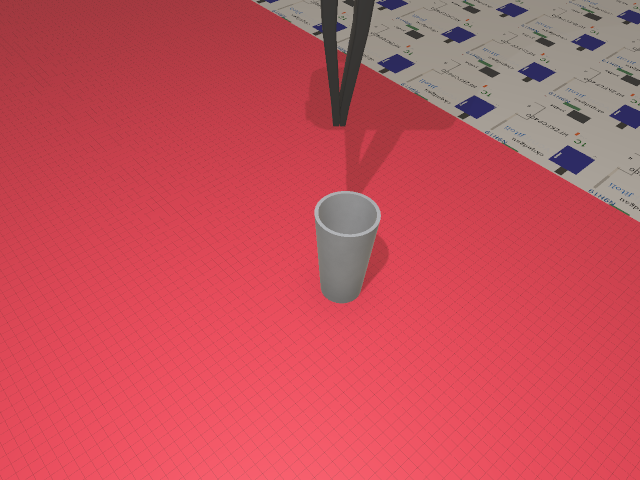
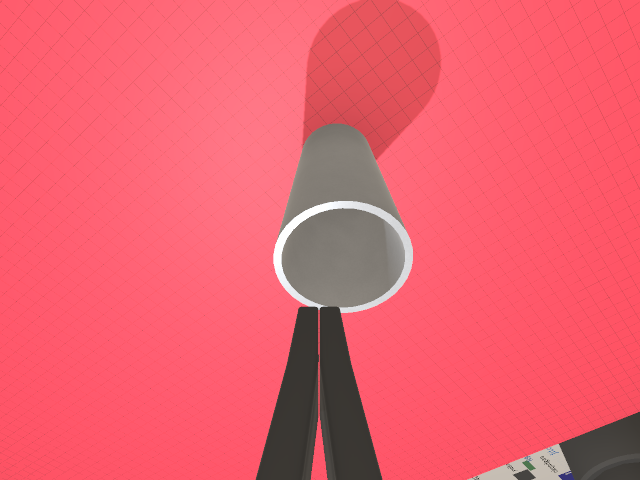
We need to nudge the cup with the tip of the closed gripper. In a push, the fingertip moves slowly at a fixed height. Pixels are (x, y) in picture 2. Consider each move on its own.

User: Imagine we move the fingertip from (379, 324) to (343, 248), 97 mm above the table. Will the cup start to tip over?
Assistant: Yes

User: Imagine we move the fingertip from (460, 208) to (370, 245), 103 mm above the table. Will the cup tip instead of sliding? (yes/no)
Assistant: yes
